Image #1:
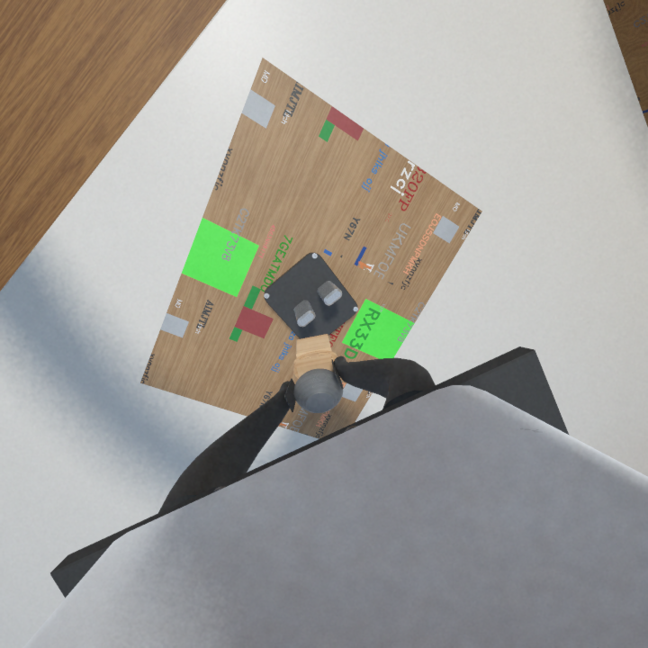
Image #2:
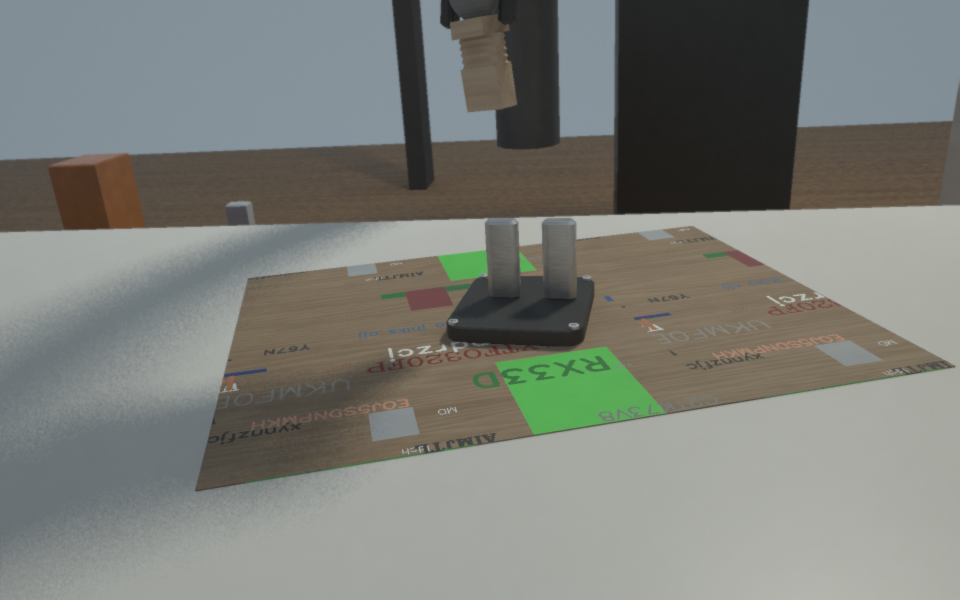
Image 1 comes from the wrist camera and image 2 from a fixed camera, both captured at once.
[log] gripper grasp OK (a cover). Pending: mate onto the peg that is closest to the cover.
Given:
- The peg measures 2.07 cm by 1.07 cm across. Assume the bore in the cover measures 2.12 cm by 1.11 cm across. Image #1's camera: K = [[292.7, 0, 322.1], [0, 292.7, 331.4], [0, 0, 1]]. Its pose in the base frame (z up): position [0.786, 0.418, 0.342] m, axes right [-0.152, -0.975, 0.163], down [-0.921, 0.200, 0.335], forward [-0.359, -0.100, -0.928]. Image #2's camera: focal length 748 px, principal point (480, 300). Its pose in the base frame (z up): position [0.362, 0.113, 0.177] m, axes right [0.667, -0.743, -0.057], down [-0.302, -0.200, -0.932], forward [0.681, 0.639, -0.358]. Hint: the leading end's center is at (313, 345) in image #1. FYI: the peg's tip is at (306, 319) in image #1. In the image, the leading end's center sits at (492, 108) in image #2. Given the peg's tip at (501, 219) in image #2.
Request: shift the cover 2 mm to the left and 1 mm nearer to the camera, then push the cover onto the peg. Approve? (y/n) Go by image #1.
No. That move goes the wrong way. Tilt the cover's tail end 6° to the right, pivoting on its leading end. Turn it 27° anticlockwise, as seen from its tail end. Shift the cover 2 mm to the right and 1 mm nearer to the camera. Then guide it straight on.
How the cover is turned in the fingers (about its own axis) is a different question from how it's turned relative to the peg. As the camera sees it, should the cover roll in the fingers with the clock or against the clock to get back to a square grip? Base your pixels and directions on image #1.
against the clock
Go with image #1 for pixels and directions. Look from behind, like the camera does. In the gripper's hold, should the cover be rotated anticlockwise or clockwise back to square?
It should be rotated anticlockwise by 14 degrees.
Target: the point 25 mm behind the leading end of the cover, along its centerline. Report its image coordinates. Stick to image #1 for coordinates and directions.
(315, 360)
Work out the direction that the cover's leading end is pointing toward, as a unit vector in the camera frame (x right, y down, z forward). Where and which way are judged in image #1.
[-0.08, -0.40, 0.91]
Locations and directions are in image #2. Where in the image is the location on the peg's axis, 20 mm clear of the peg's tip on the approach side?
(499, 186)
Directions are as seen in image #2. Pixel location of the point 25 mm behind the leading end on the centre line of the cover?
(485, 63)
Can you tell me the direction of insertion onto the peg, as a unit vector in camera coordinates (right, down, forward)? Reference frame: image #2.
[0.06, 0.93, 0.36]
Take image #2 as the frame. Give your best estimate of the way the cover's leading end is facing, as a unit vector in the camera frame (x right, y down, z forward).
[0.16, 0.93, 0.33]
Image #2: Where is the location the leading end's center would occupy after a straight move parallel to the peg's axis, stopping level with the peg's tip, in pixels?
(497, 219)
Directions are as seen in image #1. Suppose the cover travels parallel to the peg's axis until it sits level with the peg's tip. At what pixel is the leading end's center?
(305, 320)
